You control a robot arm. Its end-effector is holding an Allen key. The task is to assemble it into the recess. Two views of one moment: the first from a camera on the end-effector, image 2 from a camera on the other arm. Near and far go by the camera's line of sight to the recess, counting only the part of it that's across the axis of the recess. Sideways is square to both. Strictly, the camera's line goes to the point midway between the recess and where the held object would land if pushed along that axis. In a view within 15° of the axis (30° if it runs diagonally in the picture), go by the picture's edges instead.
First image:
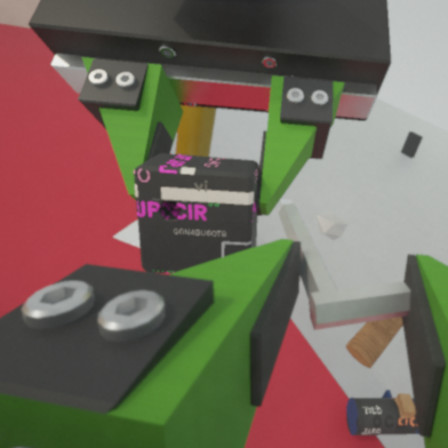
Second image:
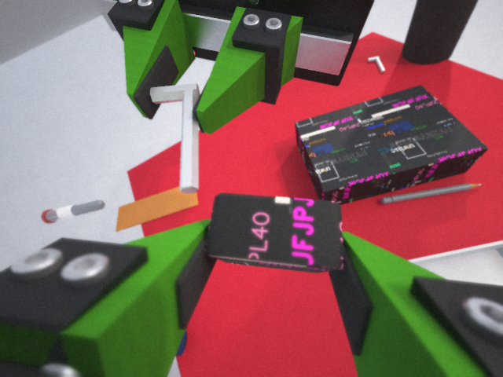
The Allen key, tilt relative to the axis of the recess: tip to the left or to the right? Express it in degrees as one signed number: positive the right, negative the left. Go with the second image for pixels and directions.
+12
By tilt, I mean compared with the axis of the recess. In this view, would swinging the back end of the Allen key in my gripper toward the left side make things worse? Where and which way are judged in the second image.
Yes
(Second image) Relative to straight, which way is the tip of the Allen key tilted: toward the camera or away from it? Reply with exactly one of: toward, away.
toward
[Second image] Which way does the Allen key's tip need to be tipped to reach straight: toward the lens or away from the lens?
Away from the lens, by 2°.
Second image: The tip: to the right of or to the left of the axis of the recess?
left
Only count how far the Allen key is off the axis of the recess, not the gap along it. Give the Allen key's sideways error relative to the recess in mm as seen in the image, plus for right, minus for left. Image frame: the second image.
-34.3 mm
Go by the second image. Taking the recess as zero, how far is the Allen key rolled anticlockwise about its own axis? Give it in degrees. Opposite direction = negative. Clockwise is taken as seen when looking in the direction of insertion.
+2
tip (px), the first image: (288, 211)
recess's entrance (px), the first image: (169, 210)
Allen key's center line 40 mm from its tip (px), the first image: (327, 304)
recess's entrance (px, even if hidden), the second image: (298, 211)
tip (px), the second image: (188, 190)
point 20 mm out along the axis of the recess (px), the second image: (300, 154)
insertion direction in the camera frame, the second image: [-0.11, 0.92, -0.37]
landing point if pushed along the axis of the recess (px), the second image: (187, 199)
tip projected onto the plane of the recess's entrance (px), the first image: (288, 207)
